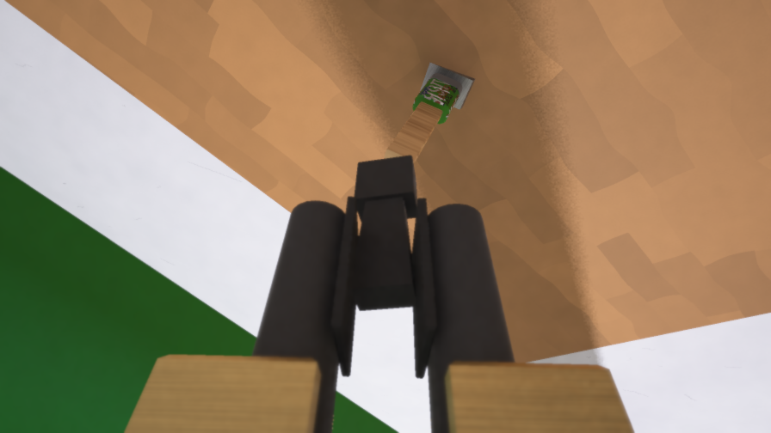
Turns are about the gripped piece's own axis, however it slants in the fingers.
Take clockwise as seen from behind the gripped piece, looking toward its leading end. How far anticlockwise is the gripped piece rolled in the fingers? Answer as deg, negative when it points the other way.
11.4

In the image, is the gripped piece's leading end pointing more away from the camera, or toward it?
Away

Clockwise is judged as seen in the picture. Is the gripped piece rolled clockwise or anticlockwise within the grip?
Anticlockwise
